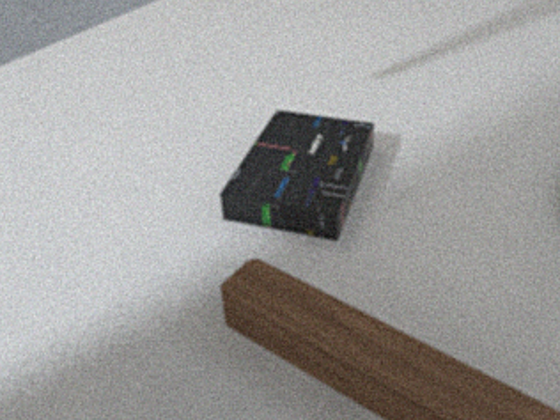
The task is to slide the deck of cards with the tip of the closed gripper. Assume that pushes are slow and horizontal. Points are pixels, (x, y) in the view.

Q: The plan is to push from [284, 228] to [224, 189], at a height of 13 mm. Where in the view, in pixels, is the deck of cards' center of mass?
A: [303, 168]

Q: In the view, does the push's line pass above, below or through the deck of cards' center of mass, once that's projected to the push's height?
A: Below it

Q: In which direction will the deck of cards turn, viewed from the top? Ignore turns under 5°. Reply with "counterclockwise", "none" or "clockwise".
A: clockwise
